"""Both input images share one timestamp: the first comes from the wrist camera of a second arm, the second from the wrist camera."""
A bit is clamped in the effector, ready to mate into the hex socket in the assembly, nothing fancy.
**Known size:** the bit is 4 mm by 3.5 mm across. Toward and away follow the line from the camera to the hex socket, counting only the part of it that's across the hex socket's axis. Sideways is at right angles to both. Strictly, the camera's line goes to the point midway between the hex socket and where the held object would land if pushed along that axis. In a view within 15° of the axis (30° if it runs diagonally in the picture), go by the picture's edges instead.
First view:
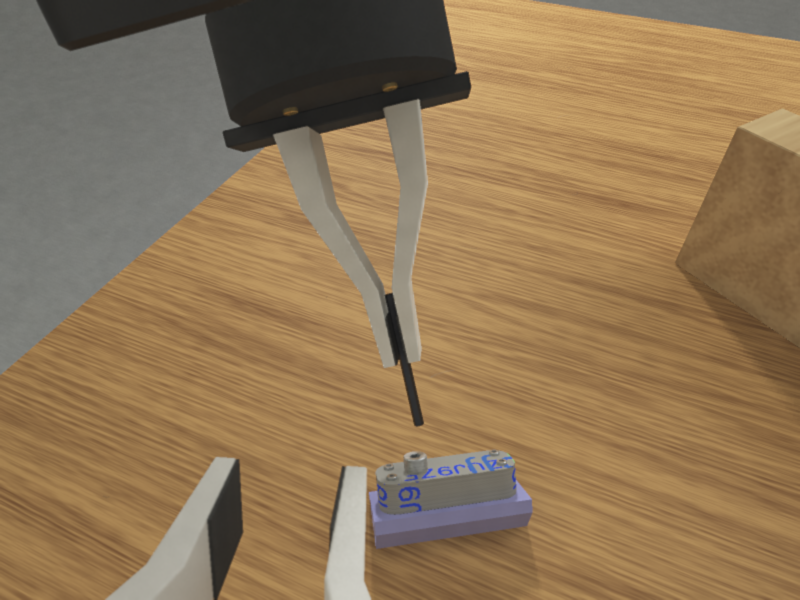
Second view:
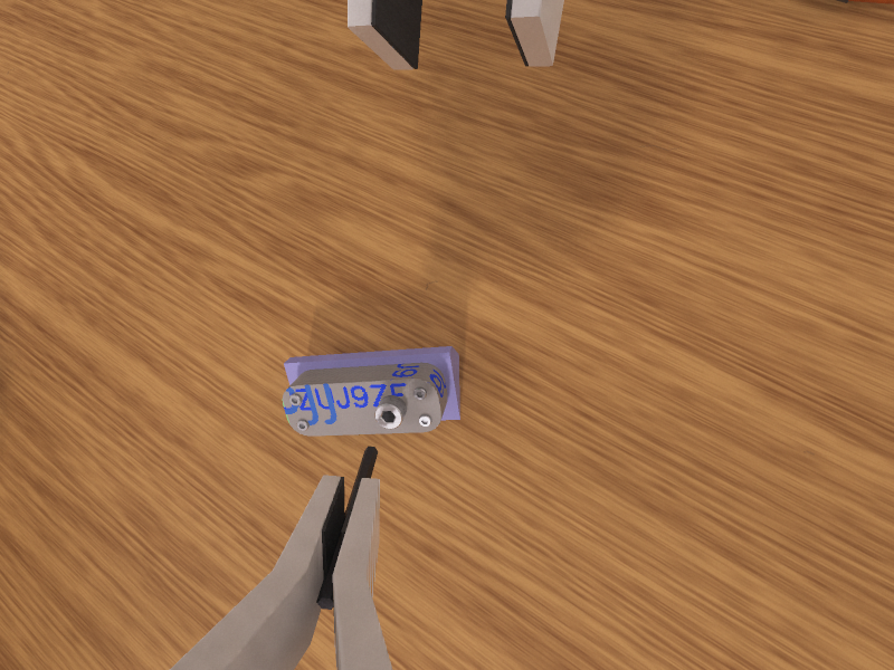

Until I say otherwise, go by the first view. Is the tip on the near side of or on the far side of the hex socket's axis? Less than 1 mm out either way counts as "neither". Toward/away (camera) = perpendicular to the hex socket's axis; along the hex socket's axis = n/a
Far side
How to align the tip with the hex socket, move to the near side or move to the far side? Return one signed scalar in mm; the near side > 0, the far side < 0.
5.7
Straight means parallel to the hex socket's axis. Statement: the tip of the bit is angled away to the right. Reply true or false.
true
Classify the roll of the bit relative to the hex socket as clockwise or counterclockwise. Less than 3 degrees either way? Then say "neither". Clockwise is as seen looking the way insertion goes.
Clockwise
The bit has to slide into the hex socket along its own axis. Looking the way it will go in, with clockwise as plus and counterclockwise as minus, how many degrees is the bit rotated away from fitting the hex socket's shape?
+12°
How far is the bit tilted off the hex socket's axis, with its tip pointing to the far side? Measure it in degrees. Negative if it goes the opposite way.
1
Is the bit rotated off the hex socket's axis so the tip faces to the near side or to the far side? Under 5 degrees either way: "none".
none
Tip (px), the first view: (419, 425)
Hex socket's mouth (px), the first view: (414, 455)
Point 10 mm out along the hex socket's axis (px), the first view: (412, 430)
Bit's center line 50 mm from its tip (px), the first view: (391, 300)
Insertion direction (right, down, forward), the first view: [0.08, 0.99, 0.12]
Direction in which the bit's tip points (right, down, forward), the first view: [0.22, 0.97, 0.14]
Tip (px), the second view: (371, 450)
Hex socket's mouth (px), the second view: (388, 417)
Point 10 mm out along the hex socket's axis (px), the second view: (378, 435)
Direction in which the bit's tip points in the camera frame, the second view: [0.03, -0.36, 0.93]
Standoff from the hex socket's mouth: 9.9 mm
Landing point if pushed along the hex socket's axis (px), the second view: (381, 432)
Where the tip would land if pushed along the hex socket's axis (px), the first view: (421, 449)
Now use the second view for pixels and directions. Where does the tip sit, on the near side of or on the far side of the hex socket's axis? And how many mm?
Far side, 6.3 mm
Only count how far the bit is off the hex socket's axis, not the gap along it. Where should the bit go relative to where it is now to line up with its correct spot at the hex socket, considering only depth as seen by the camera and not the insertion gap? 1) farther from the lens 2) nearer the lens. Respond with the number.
2
